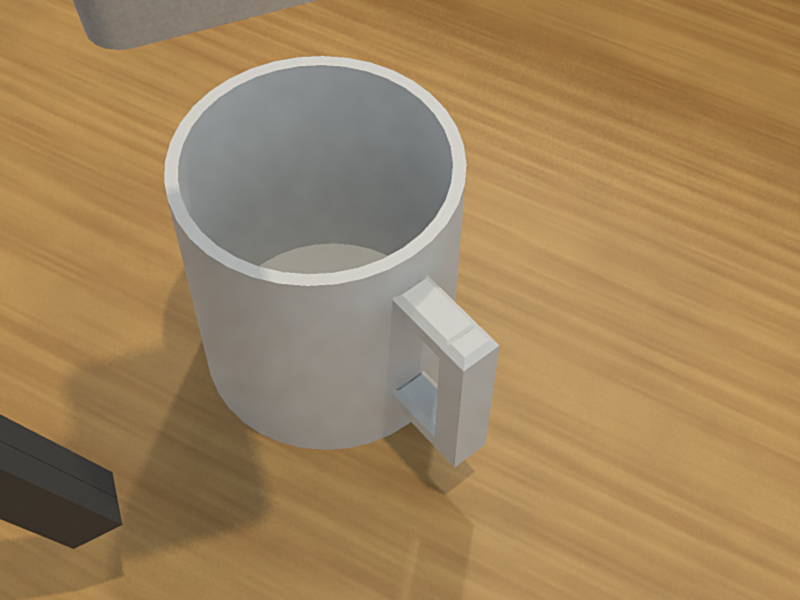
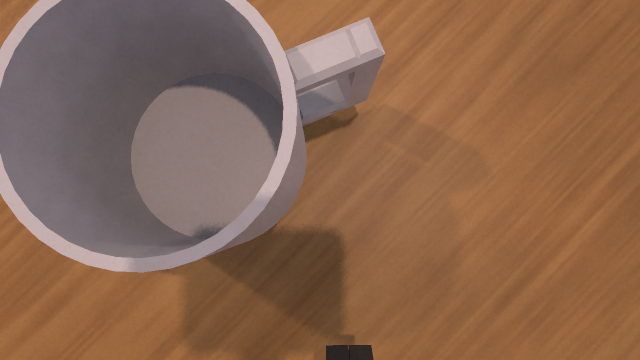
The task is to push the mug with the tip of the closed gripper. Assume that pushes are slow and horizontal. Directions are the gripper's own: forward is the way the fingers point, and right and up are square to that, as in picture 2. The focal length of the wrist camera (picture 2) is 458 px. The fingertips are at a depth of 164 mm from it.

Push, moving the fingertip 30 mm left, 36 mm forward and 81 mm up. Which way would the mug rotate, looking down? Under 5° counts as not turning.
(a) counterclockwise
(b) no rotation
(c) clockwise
a

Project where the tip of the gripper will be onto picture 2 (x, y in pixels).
[264, 115]

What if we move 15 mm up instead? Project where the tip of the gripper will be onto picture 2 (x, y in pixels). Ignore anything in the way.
[348, 325]

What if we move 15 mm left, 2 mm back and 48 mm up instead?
[304, 241]
